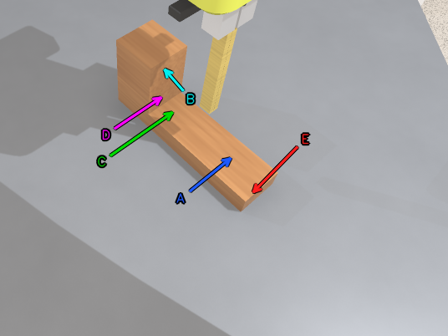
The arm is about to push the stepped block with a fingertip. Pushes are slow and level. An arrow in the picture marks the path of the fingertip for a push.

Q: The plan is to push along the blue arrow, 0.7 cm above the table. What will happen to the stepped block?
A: It slides, and turns counterclockwise by about 20° (seen from above).
